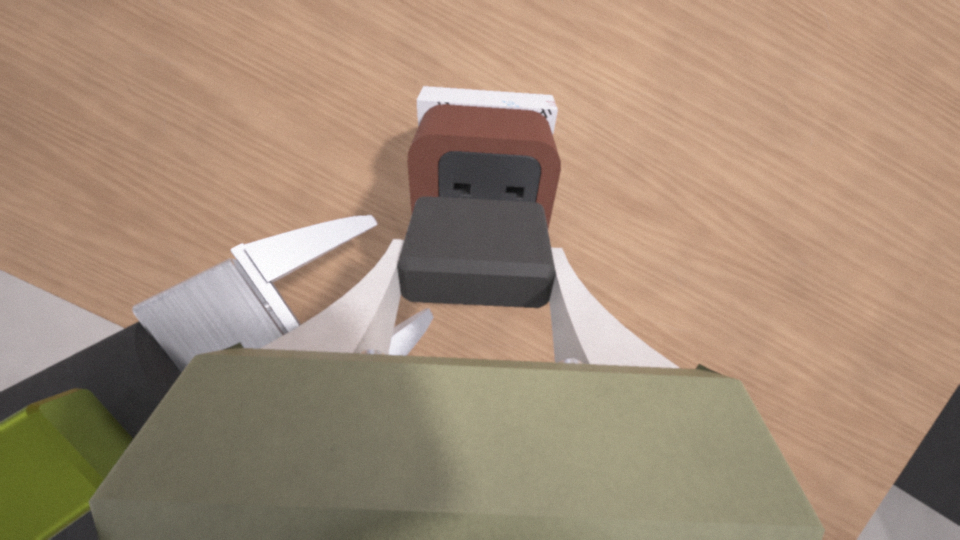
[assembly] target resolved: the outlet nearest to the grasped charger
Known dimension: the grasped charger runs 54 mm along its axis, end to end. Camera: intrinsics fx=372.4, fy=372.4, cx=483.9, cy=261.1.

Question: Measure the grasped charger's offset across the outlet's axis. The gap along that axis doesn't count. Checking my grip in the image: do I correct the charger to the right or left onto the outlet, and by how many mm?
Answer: Right, 3.0 mm
